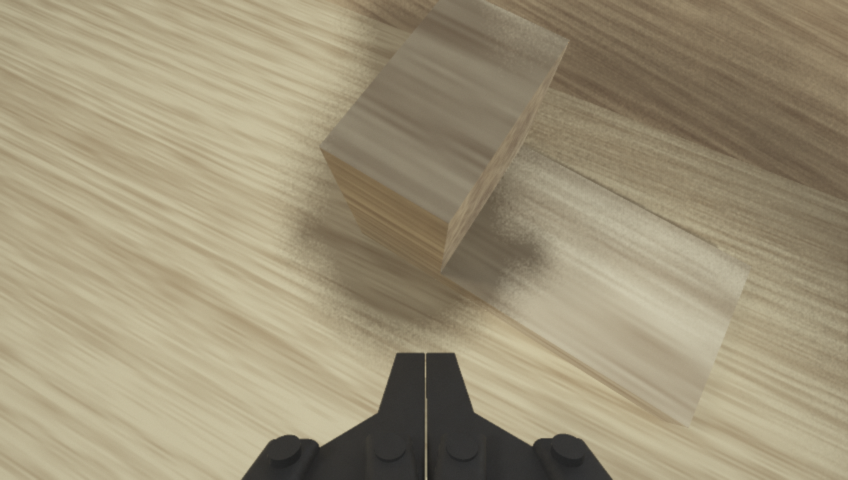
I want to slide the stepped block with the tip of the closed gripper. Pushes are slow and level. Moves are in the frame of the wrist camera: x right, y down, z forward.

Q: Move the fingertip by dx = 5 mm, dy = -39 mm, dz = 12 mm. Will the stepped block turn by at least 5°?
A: Yes

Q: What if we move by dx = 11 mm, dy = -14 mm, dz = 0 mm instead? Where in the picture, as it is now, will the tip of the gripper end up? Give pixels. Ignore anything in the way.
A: (476, 320)
